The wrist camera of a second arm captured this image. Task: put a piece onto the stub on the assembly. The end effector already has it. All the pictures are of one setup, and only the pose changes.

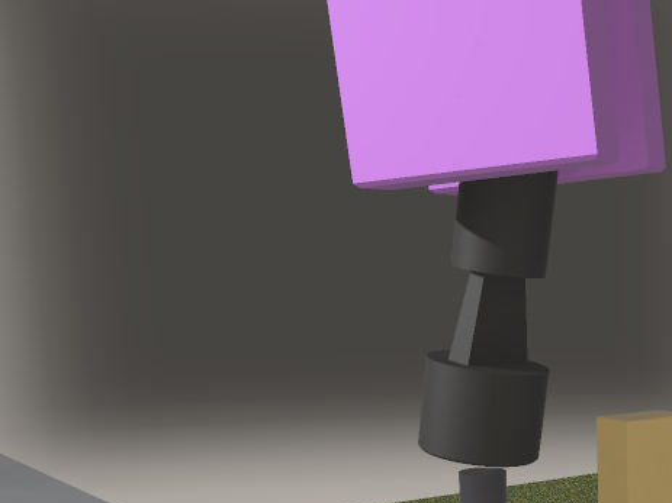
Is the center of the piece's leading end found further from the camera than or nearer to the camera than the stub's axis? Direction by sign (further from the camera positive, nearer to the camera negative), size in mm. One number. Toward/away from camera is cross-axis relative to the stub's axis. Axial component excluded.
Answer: -2.3
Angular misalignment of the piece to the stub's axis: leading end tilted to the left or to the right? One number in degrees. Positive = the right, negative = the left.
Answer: -8
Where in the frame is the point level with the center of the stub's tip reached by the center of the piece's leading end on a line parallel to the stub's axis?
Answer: [479, 475]
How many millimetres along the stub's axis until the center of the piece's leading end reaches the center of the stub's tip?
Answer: 2.5 mm

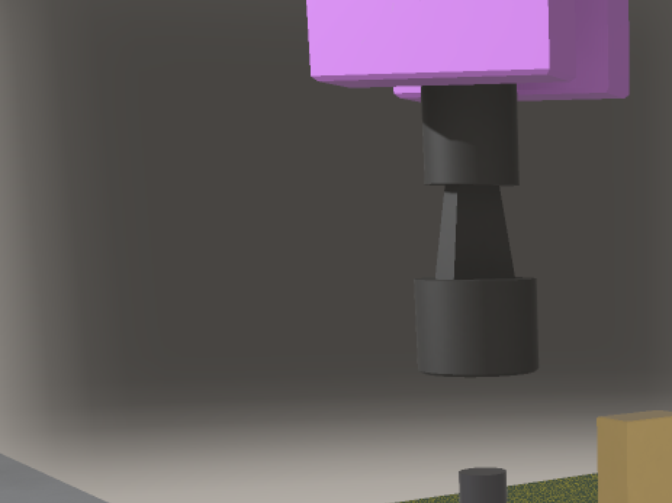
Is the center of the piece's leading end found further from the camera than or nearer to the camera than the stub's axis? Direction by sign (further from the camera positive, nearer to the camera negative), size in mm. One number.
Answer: 0.0
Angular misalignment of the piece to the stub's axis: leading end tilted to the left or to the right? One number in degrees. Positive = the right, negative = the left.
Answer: 0
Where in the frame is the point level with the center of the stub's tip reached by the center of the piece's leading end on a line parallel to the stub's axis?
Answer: [482, 471]
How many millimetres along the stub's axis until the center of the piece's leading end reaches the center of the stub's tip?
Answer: 10.7 mm

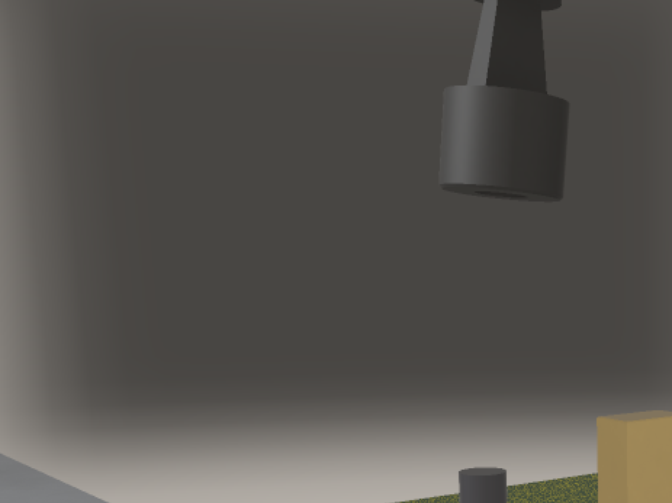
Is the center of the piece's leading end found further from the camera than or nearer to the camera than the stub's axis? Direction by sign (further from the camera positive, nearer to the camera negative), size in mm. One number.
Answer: -1.2
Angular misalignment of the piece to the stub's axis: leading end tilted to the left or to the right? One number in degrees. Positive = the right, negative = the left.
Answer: -5
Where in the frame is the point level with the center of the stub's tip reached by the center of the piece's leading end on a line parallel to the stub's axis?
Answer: [509, 472]
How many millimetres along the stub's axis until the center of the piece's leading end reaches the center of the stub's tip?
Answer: 28.7 mm

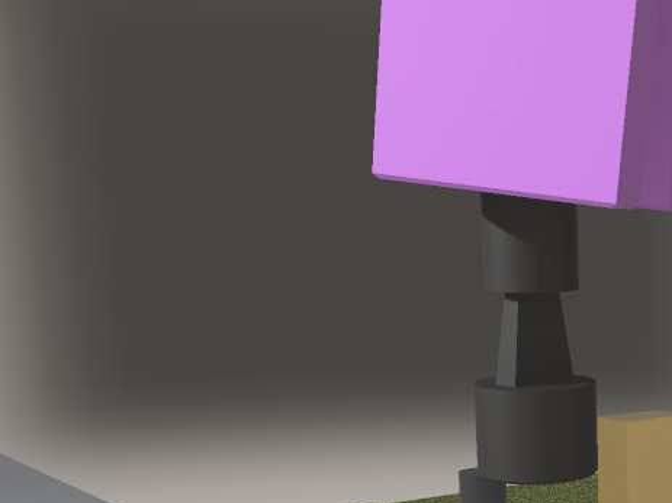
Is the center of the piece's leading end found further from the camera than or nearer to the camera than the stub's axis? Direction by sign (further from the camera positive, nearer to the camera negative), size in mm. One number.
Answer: -3.3
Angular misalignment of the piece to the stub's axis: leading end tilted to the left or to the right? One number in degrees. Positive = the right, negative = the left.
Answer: 1
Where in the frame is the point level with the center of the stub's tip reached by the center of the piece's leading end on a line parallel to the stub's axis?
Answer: [538, 475]
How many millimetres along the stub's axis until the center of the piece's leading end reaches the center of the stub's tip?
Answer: 0.3 mm

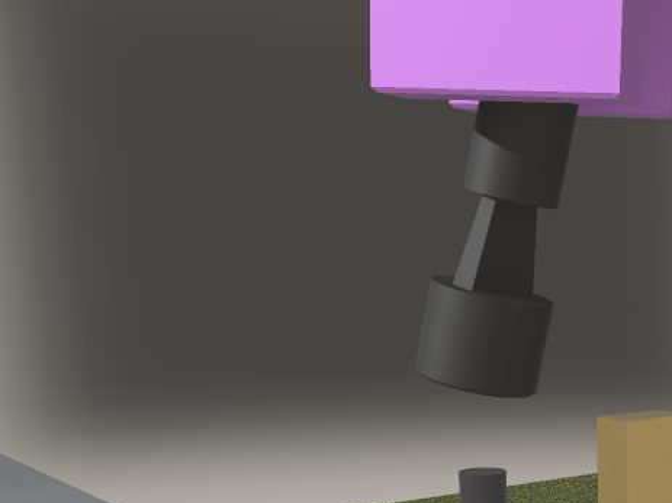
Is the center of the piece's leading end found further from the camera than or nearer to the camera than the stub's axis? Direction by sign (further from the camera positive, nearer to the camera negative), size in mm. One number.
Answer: -2.4
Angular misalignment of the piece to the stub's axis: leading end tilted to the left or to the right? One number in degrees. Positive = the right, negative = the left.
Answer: -12
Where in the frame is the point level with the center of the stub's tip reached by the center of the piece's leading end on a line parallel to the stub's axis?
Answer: [479, 475]
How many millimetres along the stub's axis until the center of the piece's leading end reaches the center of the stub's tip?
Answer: 9.9 mm

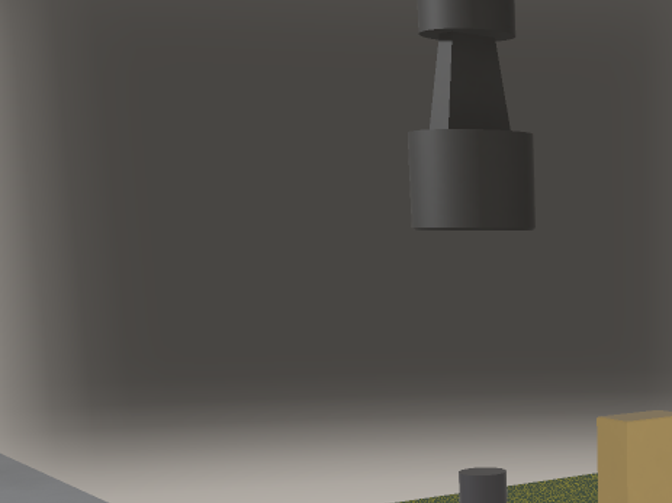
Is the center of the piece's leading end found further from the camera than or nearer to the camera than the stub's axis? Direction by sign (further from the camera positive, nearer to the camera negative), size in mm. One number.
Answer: 0.0
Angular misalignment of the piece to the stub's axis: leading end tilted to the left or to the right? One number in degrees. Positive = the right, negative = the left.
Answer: 0
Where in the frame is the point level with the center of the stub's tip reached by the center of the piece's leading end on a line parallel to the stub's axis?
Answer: [482, 471]
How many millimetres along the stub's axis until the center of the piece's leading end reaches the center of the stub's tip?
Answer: 25.2 mm
